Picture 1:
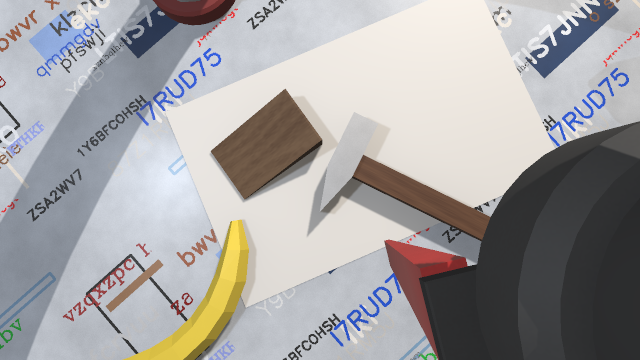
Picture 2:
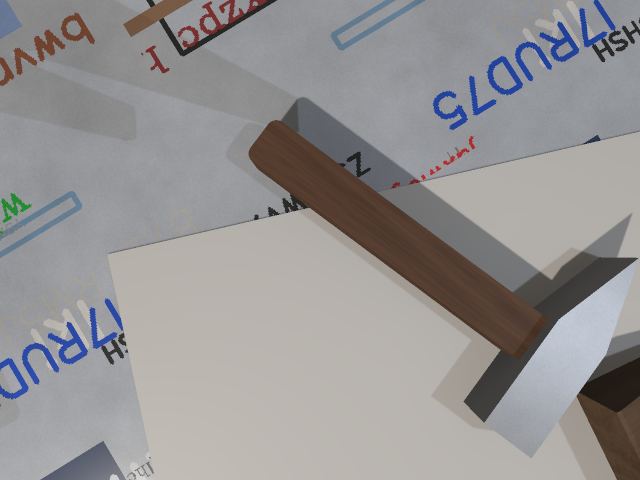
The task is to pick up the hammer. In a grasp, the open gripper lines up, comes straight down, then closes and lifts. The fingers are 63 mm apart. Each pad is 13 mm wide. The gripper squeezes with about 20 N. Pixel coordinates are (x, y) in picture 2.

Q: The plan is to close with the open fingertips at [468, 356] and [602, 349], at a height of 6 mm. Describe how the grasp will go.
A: It's held firmly, and lifts cleanly.
